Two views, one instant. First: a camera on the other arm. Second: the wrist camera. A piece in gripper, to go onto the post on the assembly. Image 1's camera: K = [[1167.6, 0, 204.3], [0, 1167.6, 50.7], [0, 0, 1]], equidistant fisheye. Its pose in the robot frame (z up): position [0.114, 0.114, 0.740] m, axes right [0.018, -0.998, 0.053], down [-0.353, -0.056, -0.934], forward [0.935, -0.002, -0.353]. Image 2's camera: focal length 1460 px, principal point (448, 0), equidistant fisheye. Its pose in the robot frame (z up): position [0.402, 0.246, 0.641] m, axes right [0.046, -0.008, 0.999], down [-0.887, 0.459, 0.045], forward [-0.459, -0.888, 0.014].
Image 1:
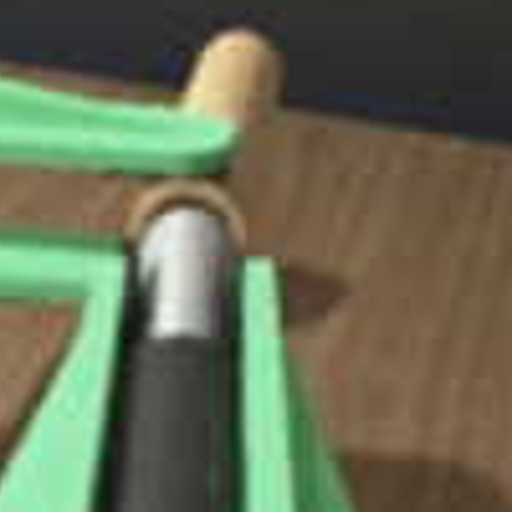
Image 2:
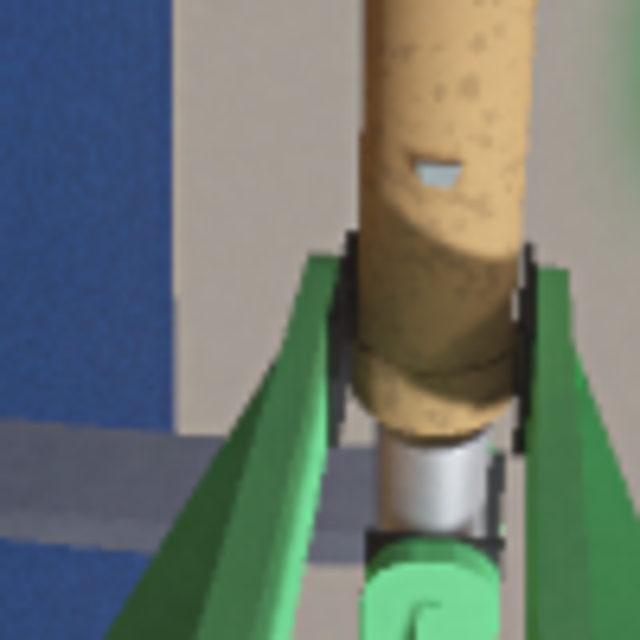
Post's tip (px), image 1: (188, 247)
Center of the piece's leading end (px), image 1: (189, 236)
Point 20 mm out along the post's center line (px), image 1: (192, 191)
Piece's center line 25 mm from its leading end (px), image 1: (209, 171)
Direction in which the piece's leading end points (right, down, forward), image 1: [-0.14, 0.34, -0.93]
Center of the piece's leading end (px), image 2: (432, 387)
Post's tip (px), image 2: (433, 410)
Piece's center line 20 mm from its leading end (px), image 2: (439, 244)
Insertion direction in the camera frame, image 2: [-0.04, 0.89, 0.46]
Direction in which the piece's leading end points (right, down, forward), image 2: [-0.04, 0.94, 0.35]
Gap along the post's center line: 4 mm
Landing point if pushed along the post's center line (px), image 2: (431, 411)
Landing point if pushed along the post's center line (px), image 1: (188, 249)
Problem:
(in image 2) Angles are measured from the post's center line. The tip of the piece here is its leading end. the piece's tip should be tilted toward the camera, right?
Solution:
no
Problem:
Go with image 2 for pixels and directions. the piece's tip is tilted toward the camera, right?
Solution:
yes
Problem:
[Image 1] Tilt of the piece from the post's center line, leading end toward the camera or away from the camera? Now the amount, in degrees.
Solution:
0 degrees
